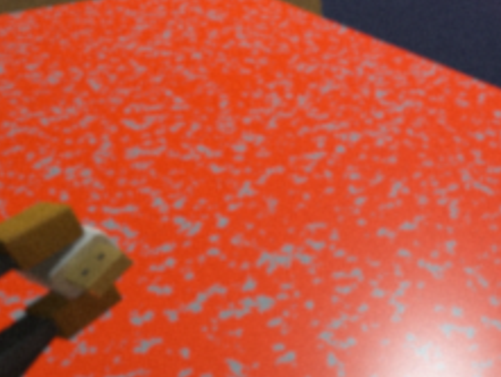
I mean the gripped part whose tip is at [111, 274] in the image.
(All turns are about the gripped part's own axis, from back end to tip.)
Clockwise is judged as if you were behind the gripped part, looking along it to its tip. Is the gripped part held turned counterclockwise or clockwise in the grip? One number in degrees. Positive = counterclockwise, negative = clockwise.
-17
